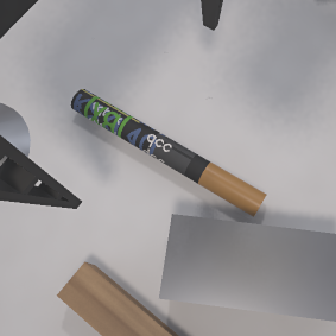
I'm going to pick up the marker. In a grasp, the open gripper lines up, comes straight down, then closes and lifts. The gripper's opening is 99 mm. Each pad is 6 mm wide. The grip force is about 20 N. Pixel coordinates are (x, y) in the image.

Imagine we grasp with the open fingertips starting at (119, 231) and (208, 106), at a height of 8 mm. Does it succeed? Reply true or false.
true
